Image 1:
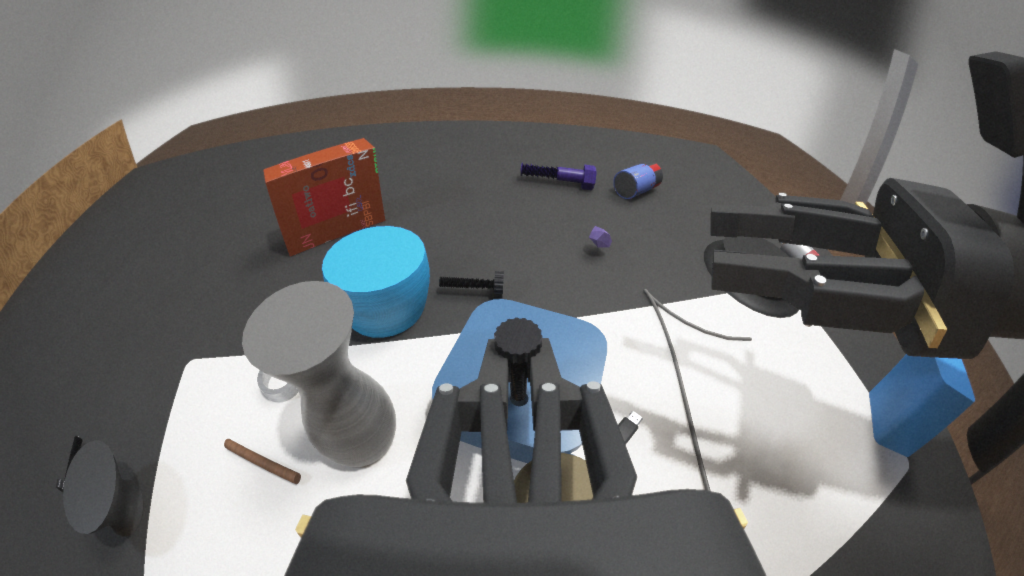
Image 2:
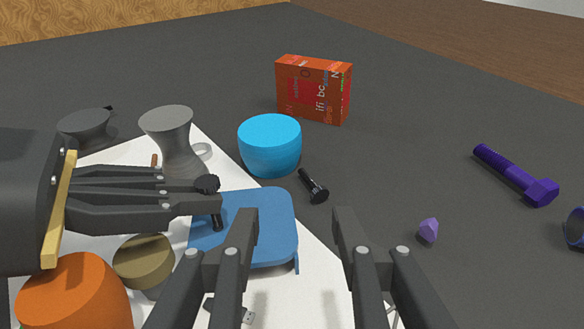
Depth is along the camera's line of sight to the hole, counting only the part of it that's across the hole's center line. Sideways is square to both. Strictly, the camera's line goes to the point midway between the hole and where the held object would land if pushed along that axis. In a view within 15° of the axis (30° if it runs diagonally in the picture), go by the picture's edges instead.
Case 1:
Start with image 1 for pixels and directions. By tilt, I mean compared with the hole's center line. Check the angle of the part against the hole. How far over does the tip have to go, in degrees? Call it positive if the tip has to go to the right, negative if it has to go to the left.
-4°

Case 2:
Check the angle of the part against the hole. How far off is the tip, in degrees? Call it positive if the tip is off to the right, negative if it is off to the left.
+4°

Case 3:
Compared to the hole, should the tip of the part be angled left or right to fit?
Left.

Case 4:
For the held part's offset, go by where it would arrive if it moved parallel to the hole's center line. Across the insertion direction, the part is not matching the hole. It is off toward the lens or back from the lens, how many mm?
Back from the lens, 0.9 mm.

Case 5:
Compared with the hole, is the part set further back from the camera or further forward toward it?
Further back
